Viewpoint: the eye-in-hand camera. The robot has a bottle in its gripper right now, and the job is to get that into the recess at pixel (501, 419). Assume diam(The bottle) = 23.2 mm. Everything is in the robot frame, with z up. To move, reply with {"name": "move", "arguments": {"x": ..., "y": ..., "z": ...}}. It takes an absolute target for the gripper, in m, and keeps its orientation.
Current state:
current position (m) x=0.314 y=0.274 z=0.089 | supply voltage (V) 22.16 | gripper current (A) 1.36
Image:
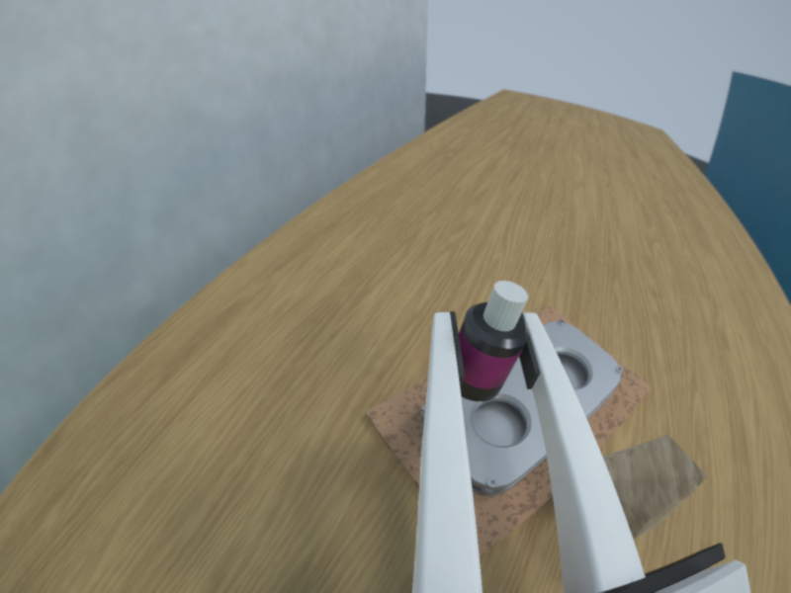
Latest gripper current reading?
1.36 A

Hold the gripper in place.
{"name": "move", "arguments": {"x": 0.314, "y": 0.274, "z": 0.089}}

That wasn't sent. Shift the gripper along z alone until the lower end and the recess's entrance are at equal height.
{"name": "move", "arguments": {"x": 0.314, "y": 0.274, "z": 0.059}}
